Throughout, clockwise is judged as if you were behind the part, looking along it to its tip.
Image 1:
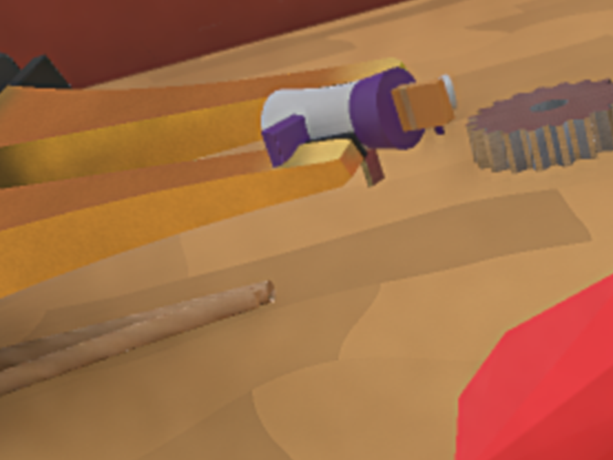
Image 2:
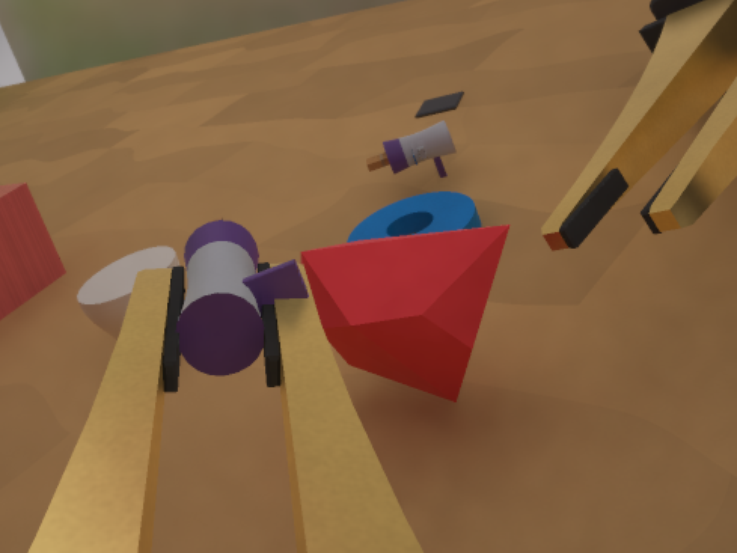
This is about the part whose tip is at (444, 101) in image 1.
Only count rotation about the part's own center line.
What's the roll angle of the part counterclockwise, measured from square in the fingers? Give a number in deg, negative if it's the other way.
+20

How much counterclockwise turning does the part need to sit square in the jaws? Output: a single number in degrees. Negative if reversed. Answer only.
-20
